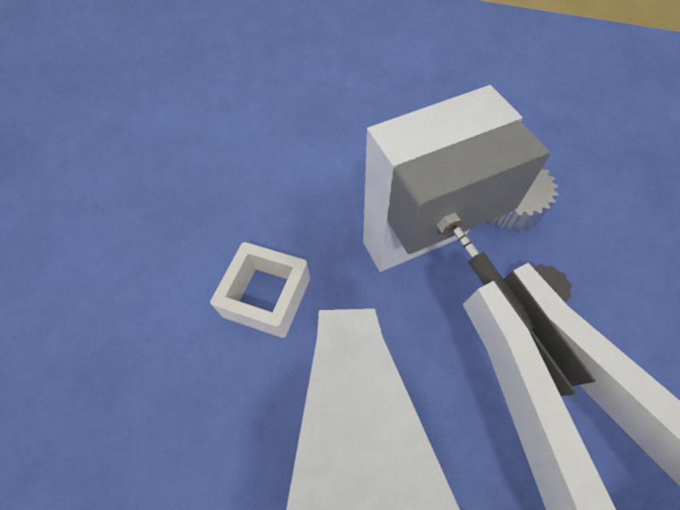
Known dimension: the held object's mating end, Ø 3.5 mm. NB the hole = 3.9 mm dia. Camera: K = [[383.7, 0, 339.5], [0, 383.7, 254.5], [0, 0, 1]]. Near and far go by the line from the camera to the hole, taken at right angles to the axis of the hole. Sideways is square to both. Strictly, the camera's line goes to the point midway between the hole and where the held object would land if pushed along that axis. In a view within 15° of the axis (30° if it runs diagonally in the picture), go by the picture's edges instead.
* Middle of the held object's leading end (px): (456, 228)
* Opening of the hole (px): (452, 227)
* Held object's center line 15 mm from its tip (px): (477, 259)
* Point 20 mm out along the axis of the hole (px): (481, 268)
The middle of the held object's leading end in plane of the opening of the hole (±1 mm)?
Yes
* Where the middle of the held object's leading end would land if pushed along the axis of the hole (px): (455, 228)
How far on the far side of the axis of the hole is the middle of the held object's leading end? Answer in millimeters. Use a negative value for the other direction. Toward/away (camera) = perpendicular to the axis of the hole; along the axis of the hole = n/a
2
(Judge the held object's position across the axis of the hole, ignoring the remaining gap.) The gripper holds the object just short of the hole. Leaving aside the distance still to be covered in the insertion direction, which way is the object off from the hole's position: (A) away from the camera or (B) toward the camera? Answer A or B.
A
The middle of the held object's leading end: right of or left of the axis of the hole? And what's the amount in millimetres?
Right, 1 mm
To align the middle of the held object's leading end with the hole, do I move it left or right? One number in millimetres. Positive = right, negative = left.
-1
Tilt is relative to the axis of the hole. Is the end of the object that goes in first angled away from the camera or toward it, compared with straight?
toward
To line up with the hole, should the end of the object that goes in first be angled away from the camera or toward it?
away
